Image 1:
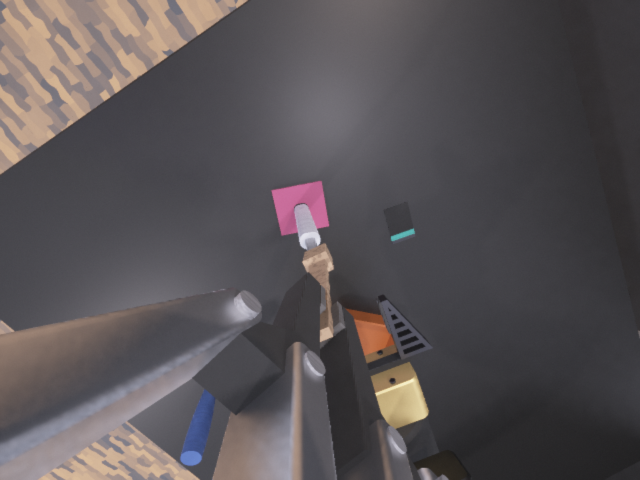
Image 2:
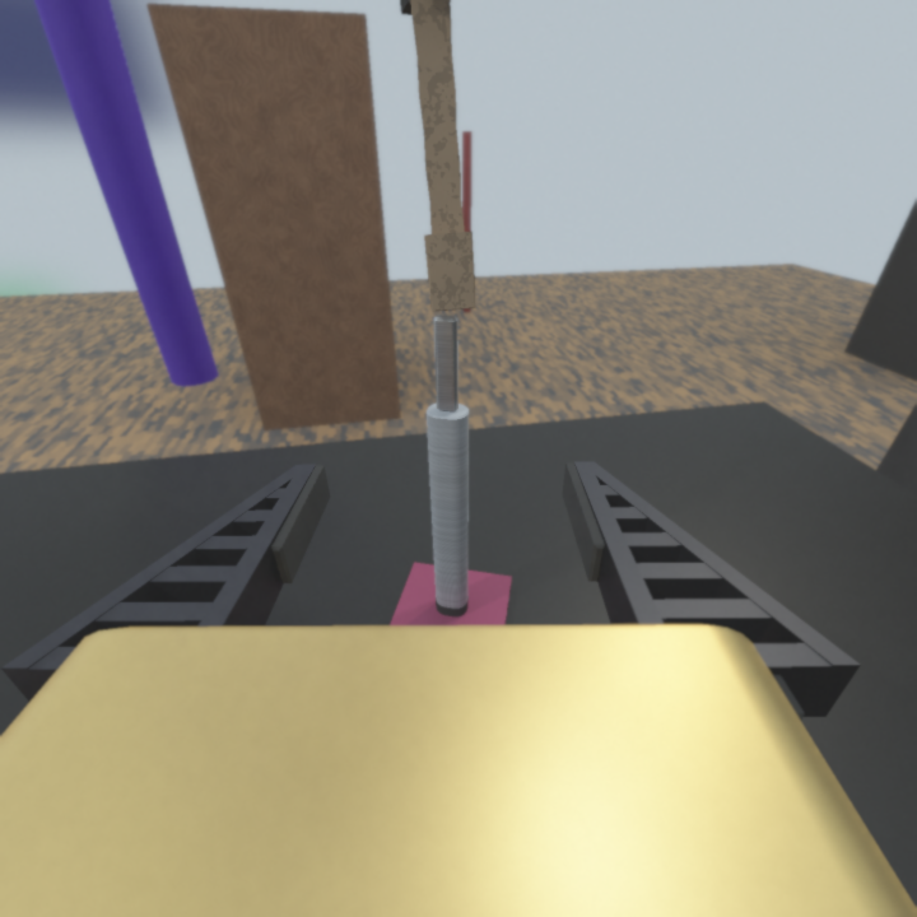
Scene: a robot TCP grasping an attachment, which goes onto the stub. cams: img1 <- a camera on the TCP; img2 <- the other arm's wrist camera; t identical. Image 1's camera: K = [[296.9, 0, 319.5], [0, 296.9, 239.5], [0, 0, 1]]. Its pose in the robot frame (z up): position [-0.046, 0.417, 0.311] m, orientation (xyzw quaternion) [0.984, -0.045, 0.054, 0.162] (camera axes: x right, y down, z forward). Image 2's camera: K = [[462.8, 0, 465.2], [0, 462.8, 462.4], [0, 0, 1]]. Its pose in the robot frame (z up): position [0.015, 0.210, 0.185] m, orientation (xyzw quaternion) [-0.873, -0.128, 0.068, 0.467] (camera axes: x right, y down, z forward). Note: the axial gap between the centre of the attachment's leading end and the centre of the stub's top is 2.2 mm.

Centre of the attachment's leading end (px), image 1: [318, 255]
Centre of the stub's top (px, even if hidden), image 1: [314, 257]
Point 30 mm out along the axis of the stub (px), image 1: [320, 279]
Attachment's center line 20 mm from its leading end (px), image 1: [318, 264]
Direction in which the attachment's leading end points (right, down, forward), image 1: [0.00, -0.20, 0.98]
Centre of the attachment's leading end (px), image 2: [453, 308]
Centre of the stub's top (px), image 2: [445, 316]
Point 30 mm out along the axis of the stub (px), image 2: [443, 207]
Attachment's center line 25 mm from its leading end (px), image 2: [446, 218]
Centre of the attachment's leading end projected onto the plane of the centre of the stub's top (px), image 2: [453, 315]
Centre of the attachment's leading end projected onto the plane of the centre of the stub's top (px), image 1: [317, 254]
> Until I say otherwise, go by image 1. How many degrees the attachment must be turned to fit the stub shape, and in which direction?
14° clockwise
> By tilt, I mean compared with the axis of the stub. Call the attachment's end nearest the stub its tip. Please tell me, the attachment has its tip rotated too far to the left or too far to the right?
Too far to the right.
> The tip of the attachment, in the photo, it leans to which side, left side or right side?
right
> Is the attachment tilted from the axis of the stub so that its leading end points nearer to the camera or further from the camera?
Further
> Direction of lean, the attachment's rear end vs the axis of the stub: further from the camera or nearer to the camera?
Nearer
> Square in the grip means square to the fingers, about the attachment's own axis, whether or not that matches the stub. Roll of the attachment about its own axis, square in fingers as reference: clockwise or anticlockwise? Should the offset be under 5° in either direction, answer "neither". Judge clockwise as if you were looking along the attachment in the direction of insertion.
Clockwise
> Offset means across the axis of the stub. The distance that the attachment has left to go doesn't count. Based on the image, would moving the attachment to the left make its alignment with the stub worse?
No
